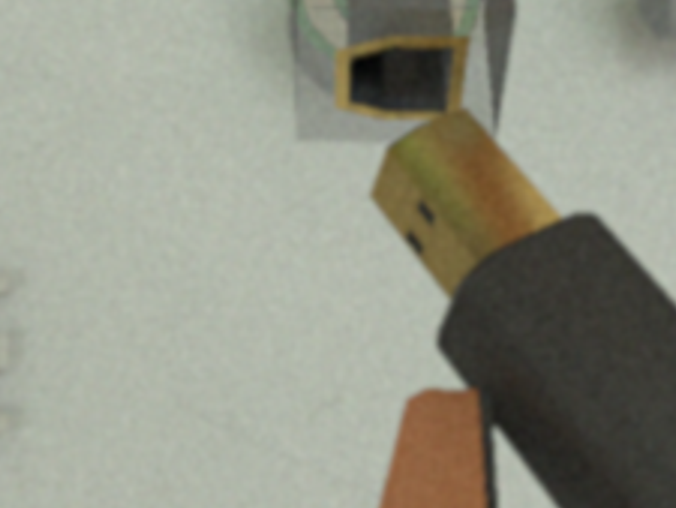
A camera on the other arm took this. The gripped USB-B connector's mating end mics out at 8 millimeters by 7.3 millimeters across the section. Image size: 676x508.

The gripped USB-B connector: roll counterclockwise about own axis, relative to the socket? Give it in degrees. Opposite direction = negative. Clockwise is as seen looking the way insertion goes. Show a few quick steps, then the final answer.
Across its tip, its midline runs from [375, 170] to [451, 139]
Matched to the socket, that would run from [374, 177] to [452, 133]
So it's rolled about 13° clockwise
So: -13
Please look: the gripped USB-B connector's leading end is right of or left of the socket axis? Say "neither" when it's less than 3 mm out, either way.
neither
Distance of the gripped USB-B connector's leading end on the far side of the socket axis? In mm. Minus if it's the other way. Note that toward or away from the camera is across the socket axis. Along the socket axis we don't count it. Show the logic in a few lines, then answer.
Tip at [413, 155], socket at [399, 79]
Gap along the axis ≈ 4.6 mm
Pushed straight in, it lands at [411, 105]
Its miss has a component of 26.1 px farther from the camera
Scale that way ≈ 7.71 px/mm
Offset = 26.1 / 7.71 = 3.4 mm
So: 3.4
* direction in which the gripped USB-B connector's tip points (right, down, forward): [-0.53, -0.62, 0.58]
